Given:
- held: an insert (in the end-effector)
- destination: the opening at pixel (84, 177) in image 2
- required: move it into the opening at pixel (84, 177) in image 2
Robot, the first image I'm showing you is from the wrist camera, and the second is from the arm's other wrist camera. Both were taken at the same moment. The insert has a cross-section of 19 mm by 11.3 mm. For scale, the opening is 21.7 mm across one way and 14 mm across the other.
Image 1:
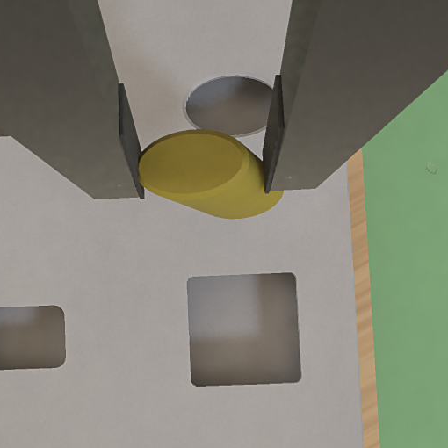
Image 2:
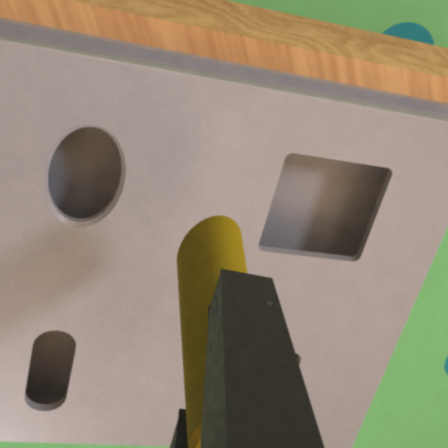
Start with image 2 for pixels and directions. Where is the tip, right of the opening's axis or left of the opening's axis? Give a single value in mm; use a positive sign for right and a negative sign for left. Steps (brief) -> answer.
Tip at [208, 247], opening at [84, 177]
Gap along the axis ≈ 19.1 mm
Pushed straight in, it lands at [197, 195]
Its miss has a component of 110.5 px right
Scale that way ≈ 5.03 px/mm
Offset = 110.5 / 5.03 = 22.0 mm
Final answer: 22.0
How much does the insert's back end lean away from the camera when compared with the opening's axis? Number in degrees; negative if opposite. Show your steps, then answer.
If it were straight, the insert would be seen about 35° from end-on
It's seen about 48° from end-on
Its back end leans 48 - 35 = 13° away from the camera, so its tip points toward the camera
Final answer: 13
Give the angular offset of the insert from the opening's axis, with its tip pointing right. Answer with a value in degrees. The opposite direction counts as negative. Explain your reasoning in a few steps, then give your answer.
Tip at [208, 247]
10 mm back along its center line: [213, 291]
If it were straight, that would be at [215, 281]
The difference has a component of 2.8 px left
At about 5.79 px/mm, that's 2.8 / 5.79 = 0.5 mm
Its back end leans asin(0.5 / 10) = 3° that way, so its tip points right
Final answer: 3
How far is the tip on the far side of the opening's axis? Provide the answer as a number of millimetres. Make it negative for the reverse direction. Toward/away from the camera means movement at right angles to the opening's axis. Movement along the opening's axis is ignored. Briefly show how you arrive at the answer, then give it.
Image 2: tip at [208, 247], opening at [84, 177]
Image 1: tip at [238, 191], opening at [232, 104]
Let g be the gap along the axis, d the offset away from image 2's camera, and s the offset to the right in image 2
s ≈ 22.0 mm
In image 2 it looks 11.9 mm out along the axis: 0.49 g + 0.86 d - 0.13 s = 11.9
In image 1 it looks 3.1 mm across the axis (right is positive): -0.91 d + 0.41 s = 3.1
Solving: g = 18.7 mm, d = 6.5 mm
Final answer: 6.5
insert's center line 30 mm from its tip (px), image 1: [202, 170]
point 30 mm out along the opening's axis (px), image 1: [237, 65]
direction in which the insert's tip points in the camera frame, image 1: [0.30, 0.05, 0.95]
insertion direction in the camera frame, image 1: [0.06, 0.08, 1.00]
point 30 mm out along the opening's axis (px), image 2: [80, 267]
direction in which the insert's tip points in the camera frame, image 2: [-0.14, -0.66, 0.74]
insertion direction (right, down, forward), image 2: [-0.19, -0.47, 0.86]
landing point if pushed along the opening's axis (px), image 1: [235, 203]
